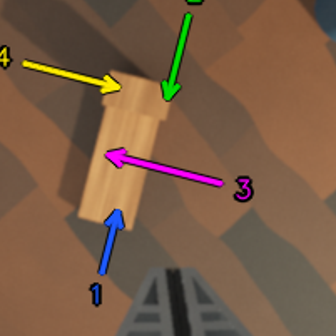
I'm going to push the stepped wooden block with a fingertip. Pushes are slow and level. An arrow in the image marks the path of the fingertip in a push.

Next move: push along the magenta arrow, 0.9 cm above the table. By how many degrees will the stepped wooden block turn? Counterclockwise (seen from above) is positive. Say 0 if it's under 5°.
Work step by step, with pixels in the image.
The push goes from (220, 183) to (108, 154).
In the image, it goes mostly left.
The center of mass is at (128, 131).
The push's line passes below the center of mass.
Pushing left, below the center of mass, turns it clockwise.
Answer: -42
